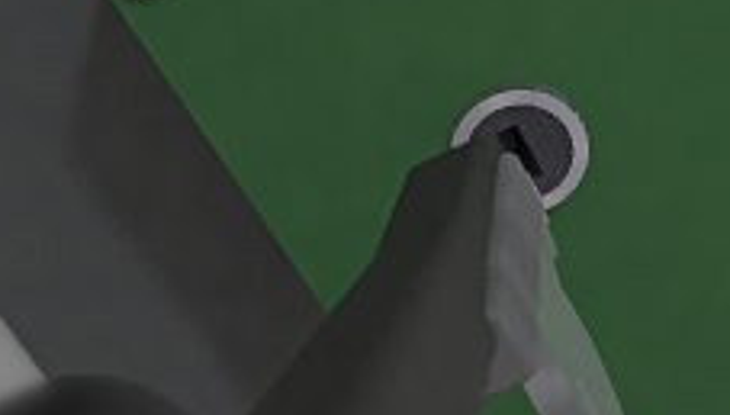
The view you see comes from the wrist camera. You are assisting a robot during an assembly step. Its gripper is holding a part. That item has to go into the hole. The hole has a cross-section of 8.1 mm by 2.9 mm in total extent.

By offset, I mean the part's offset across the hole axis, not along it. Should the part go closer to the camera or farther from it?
Farther
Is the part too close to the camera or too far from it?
Too close
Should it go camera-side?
No.
